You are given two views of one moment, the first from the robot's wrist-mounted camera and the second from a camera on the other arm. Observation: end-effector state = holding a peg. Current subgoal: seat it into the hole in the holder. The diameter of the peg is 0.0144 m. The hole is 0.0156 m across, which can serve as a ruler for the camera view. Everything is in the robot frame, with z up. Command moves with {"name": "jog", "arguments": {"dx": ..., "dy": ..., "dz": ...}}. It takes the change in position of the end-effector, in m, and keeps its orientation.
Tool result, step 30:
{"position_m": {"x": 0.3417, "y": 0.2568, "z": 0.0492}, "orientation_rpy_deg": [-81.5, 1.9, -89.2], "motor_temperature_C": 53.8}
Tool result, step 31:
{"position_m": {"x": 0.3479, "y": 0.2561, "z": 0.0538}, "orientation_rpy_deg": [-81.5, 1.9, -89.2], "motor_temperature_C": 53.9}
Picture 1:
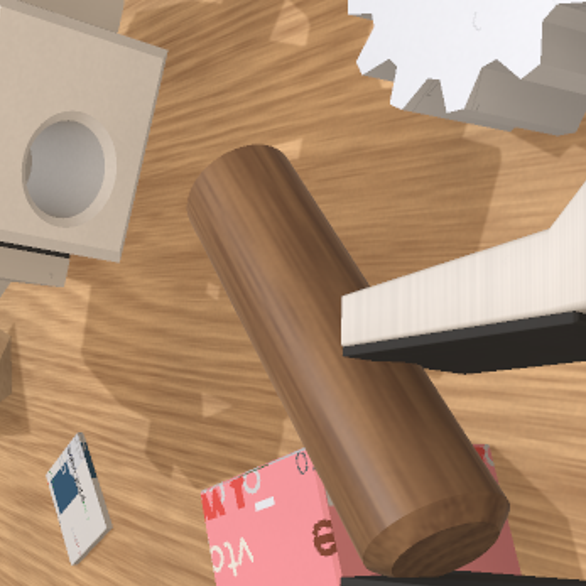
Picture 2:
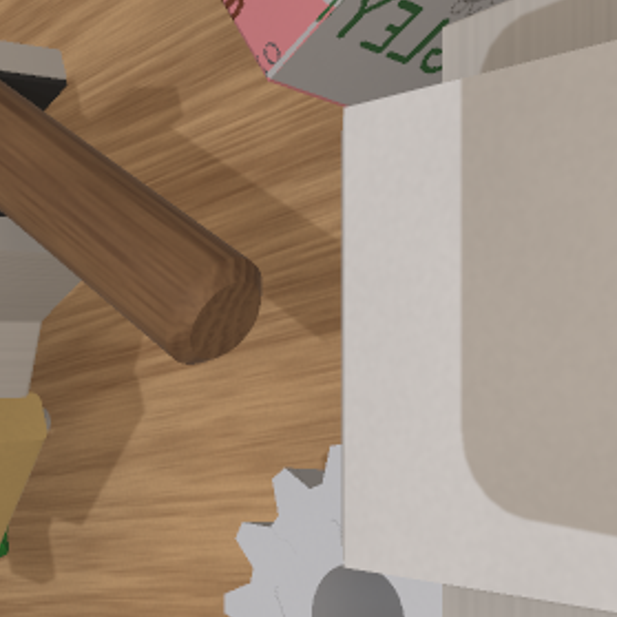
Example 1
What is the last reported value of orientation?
[-81.5, 1.9, -89.2]
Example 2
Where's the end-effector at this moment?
{"x": 0.3479, "y": 0.2561, "z": 0.0538}
